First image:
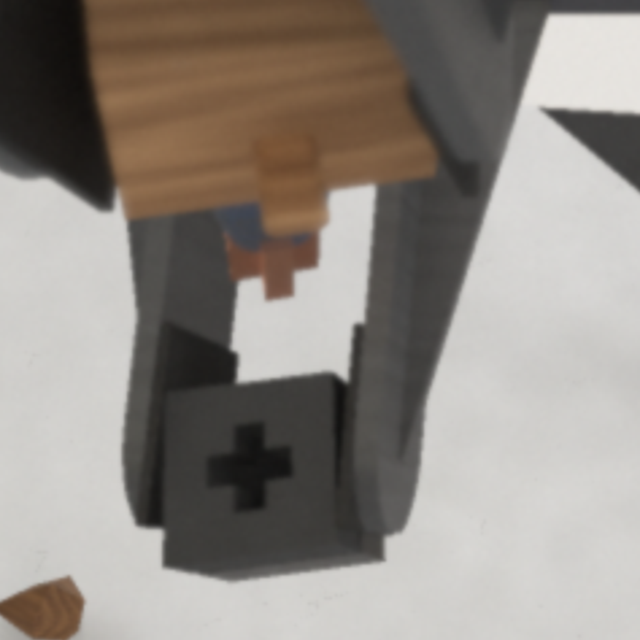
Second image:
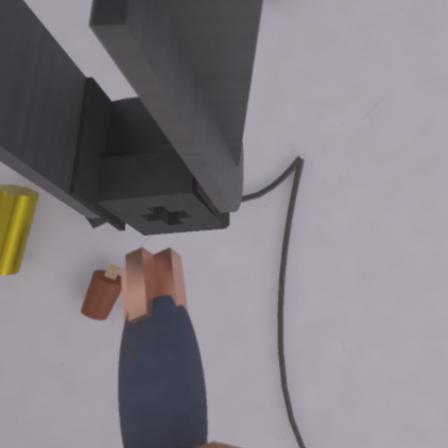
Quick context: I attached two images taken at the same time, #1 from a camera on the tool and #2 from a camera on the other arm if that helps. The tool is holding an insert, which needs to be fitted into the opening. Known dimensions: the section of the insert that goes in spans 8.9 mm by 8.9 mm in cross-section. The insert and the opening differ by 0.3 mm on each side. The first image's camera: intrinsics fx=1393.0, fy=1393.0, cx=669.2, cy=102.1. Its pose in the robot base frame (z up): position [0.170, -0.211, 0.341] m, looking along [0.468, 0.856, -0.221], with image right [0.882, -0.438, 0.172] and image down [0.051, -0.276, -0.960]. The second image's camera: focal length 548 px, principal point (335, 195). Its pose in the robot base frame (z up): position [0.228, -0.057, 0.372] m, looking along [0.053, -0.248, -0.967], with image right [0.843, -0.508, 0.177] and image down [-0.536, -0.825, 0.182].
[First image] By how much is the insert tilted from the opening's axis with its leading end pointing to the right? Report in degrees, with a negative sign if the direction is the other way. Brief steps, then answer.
Leading end at (273, 263)
30 mm back along its center line: (267, 106)
If it were straight, that would be at (166, 165)
The difference has a component of 86.0 px to the right
At about 11.35 px/mm, that's 86.0 / 11.35 = 7.6 mm
Its rear end leans asin(7.6 / 30) = 15° that way, so its leading end points to the left
Answer: -15
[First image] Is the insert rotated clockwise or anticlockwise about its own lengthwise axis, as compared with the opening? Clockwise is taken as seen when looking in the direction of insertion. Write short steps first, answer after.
Across its leading end, its midline runs from (232, 269) to (314, 256)
Matched to the opening, that would run from (231, 264) to (315, 262)
So it's rolled about 9° anticlockwise
Answer: anticlockwise
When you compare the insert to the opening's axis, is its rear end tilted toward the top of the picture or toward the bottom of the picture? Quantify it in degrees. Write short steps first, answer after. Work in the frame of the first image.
Leading end at (273, 263)
30 mm back along its center line: (267, 106)
If it were straight, that would be at (166, 165)
The difference has a component of 63.9 px toward the top of the picture
At about 10.82 px/mm, that's 63.9 / 10.82 = 5.9 mm
Its rear end leans asin(5.9 / 30) = 11° that way, so its leading end points toward the bottom of the picture
Answer: 11° up
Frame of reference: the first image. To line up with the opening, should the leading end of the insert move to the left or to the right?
left
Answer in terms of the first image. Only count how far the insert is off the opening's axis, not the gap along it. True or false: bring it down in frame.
True
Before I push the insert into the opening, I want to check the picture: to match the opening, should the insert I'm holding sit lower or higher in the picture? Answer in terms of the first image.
lower
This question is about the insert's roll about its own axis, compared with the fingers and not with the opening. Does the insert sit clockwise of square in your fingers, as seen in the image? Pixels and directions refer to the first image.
No
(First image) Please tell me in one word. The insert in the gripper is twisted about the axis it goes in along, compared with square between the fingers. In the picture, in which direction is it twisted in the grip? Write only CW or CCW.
CCW
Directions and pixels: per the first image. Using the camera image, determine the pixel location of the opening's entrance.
(249, 466)
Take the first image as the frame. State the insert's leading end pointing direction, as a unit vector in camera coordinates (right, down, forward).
[-0.21, 0.55, 0.81]
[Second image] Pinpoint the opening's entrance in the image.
(165, 216)
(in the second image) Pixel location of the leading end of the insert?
(151, 261)
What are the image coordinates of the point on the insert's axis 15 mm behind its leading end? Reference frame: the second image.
(158, 350)
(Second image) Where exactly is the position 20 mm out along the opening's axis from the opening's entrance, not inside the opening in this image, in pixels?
(154, 315)
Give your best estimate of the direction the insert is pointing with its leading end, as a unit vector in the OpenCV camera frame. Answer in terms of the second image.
[-0.27, -0.77, 0.58]
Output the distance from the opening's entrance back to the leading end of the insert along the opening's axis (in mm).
15.5
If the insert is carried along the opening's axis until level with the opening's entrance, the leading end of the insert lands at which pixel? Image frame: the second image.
(161, 173)
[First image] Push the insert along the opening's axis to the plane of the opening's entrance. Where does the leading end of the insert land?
(314, 300)
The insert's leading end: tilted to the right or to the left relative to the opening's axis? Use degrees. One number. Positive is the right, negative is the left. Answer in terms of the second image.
-10
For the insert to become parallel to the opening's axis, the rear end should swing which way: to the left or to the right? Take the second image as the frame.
left
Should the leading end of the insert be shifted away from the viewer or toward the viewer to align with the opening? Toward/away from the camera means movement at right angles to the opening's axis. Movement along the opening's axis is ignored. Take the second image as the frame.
away
